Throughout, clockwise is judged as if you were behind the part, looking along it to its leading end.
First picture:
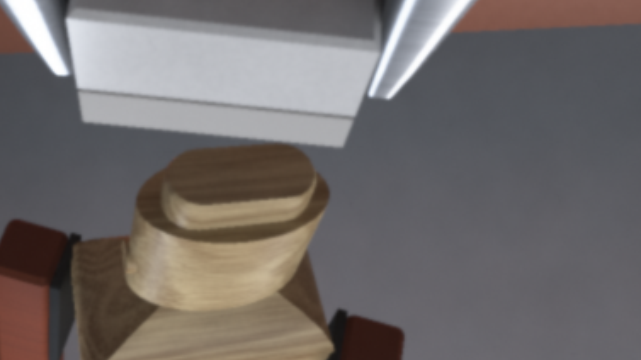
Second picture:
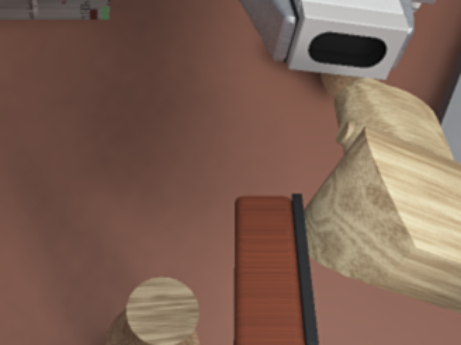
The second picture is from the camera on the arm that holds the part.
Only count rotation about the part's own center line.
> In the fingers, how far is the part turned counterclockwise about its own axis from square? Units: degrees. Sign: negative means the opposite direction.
-24.6
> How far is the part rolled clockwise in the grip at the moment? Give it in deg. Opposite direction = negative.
24.6
